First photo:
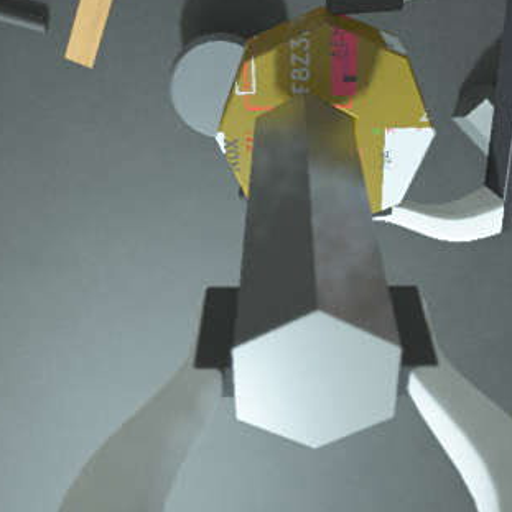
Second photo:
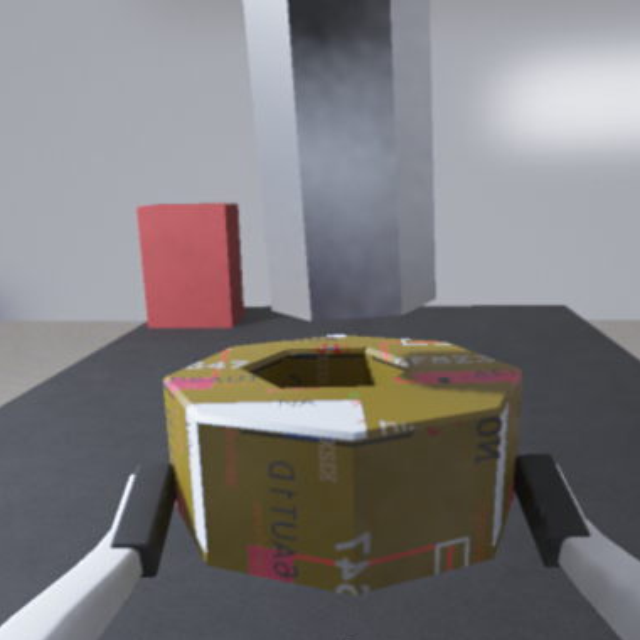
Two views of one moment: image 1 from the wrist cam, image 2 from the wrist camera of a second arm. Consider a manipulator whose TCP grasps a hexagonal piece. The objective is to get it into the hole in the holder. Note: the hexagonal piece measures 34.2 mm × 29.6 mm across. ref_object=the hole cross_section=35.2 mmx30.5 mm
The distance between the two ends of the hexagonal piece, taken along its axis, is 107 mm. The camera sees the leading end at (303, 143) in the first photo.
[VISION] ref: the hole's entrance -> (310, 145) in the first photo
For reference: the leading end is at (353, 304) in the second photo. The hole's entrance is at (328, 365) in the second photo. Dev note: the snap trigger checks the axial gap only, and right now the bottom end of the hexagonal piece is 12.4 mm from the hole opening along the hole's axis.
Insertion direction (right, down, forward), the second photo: [0.02, 0.95, 0.30]
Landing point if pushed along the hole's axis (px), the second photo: (354, 362)
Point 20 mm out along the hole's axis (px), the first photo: (311, 168)
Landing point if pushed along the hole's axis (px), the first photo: (302, 129)

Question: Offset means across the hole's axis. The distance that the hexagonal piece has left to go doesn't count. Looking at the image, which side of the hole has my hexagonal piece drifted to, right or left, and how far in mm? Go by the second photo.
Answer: Right, 5.5 mm

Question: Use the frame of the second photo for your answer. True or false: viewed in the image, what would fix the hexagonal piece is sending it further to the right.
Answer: False
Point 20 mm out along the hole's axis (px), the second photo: (326, 269)
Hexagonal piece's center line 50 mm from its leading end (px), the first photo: (307, 224)

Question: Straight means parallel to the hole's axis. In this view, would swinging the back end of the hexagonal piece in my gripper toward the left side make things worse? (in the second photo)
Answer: Yes

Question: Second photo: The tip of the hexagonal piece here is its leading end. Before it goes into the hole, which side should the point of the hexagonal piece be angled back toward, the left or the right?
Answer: It should be angled back toward the left.

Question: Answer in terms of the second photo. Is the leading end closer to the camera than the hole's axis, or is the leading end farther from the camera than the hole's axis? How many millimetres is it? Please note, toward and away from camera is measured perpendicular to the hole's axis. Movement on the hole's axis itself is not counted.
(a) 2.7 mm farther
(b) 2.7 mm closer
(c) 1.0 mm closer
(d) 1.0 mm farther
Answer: a

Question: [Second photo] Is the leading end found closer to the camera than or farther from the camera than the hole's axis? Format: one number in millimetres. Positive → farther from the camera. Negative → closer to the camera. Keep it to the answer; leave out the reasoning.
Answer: 2.7
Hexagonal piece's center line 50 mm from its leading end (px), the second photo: (338, 38)
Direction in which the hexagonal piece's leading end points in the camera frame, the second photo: [0.07, 0.95, 0.31]
